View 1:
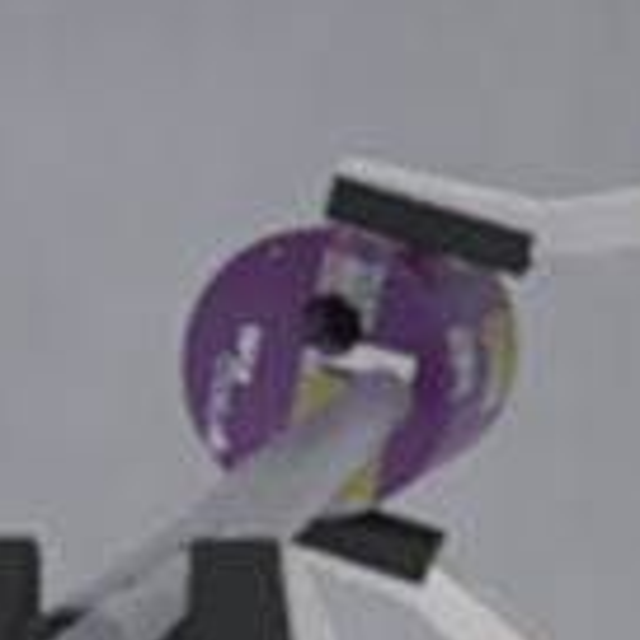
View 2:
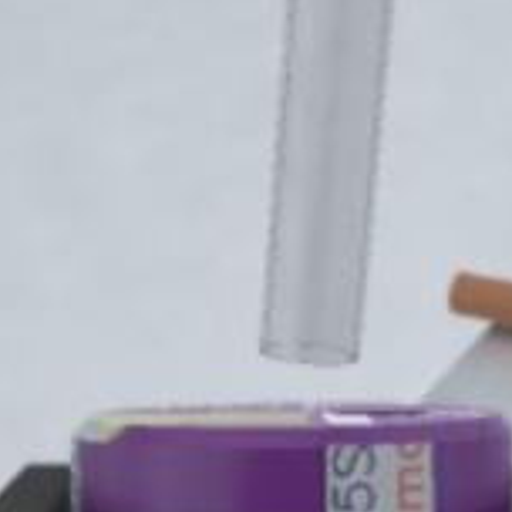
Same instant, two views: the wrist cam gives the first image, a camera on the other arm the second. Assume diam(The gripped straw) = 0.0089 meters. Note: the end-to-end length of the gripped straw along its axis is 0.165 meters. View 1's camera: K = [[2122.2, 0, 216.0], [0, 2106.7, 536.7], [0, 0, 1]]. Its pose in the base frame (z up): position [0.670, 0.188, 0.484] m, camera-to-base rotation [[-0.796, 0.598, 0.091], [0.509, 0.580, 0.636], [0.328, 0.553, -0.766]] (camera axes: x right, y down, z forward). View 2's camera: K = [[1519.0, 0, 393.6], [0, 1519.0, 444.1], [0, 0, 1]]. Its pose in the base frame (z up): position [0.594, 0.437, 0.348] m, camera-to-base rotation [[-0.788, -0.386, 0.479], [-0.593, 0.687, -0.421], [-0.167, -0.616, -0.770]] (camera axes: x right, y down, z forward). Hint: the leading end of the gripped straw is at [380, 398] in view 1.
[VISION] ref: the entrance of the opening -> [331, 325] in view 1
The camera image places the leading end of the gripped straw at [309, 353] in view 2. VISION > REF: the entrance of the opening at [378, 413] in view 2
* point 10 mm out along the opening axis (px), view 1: [307, 334]
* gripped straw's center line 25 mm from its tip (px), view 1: [357, 419]
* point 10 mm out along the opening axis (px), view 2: [378, 309]
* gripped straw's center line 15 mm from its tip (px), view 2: [324, 182]
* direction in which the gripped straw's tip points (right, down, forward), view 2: [-0.10, 0.96, 0.25]
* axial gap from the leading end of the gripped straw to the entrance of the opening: 6 mm
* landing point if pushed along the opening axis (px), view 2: [310, 421]
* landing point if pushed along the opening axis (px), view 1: [394, 392]

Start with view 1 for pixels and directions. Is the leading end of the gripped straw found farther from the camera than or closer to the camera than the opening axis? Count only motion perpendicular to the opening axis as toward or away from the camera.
closer

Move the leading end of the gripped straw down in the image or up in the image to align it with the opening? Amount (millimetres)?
12 mm up

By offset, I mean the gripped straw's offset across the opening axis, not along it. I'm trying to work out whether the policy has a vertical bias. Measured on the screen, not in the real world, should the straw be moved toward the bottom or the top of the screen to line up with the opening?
Top

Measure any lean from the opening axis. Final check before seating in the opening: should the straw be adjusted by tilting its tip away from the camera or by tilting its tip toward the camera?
It should be adjusted by tilting its tip 12° toward the camera.

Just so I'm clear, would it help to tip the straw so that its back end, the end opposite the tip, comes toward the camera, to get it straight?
No
